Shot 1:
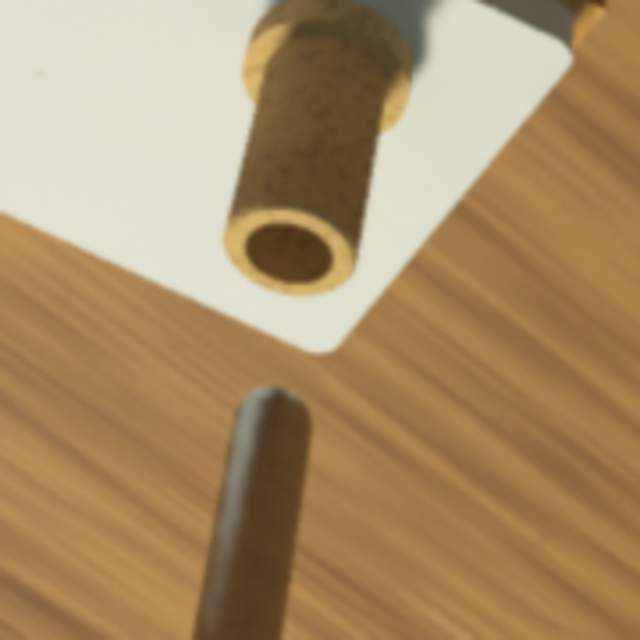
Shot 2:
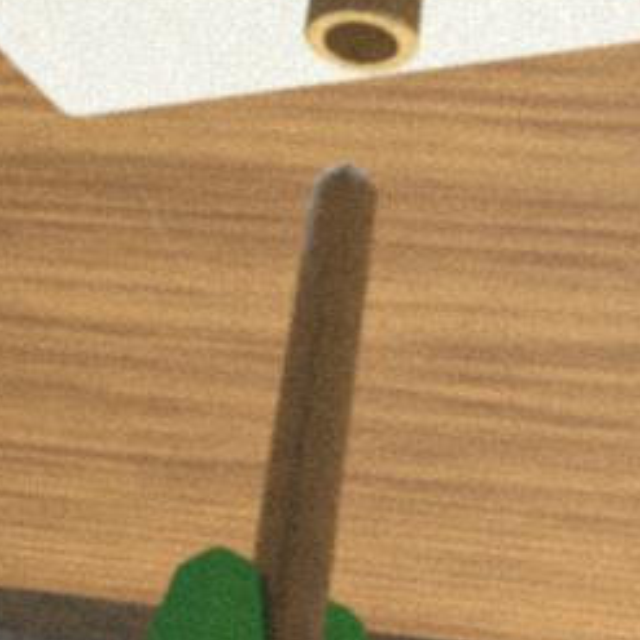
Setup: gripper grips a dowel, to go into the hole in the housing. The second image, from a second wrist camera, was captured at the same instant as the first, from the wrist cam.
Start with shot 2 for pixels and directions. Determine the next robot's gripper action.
Tilt the dowel's back end 3° away from the camera, pivoting on its tip. Move the dowel 2 mm away from the camera. Then push it straight in.
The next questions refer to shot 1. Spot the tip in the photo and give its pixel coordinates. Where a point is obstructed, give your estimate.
(277, 395)
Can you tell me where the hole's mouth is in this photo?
(288, 253)
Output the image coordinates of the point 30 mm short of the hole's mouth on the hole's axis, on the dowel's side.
(218, 588)
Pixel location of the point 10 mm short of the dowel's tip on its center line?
(258, 510)
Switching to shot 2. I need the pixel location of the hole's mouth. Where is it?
(360, 43)
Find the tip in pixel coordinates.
(348, 169)
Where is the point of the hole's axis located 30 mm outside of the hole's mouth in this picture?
(319, 352)
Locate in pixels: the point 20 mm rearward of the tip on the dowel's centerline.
(316, 392)
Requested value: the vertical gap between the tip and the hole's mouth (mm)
14 mm
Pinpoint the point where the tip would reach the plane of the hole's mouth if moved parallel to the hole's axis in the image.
(365, 34)
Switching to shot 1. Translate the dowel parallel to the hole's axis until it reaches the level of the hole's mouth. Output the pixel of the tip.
(307, 251)
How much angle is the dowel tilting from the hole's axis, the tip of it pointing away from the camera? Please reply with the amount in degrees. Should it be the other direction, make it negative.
2
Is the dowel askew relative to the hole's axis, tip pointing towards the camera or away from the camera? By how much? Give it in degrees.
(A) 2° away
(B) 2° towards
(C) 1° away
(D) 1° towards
A
